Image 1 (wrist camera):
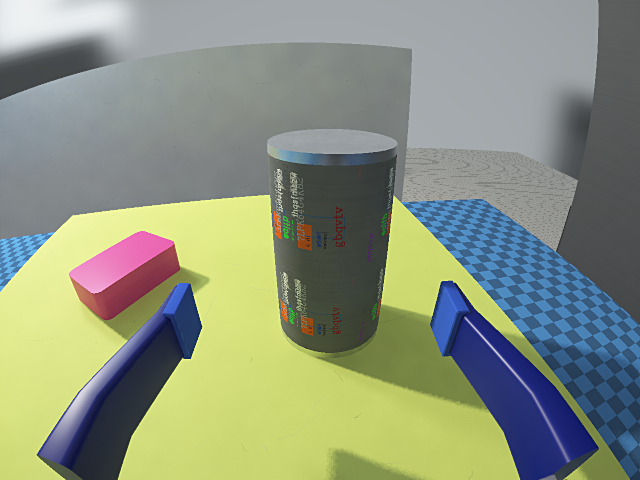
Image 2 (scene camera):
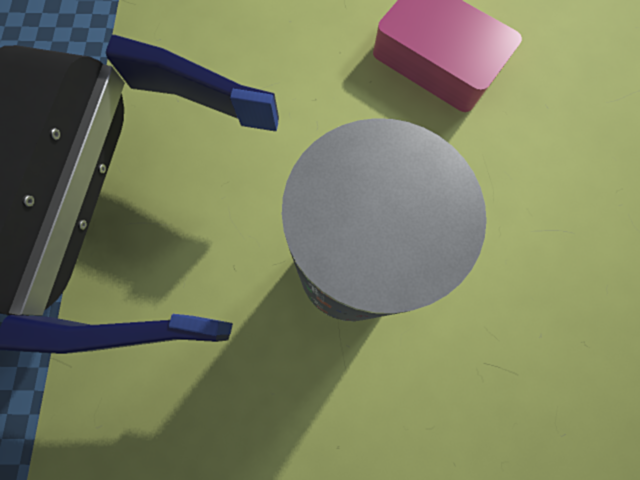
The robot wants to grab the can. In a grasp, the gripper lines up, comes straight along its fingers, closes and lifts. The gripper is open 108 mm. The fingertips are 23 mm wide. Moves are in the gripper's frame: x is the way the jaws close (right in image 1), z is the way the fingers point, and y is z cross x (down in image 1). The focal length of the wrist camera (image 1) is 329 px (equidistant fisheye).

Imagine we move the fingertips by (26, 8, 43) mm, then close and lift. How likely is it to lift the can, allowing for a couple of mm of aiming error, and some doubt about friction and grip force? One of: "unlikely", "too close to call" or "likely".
too close to call

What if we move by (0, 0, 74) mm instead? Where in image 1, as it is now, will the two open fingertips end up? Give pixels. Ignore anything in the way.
(231, 231) and (399, 229)

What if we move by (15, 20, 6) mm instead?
(238, 330) and (451, 325)

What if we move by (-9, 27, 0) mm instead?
(192, 345) and (406, 346)

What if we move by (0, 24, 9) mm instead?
(212, 331) and (420, 329)

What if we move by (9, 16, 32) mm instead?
(234, 291) and (428, 289)

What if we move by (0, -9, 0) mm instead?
(192, 290) and (438, 288)

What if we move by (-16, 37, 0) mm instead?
(184, 357) and (389, 359)

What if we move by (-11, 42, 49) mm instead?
(215, 308) and (382, 307)
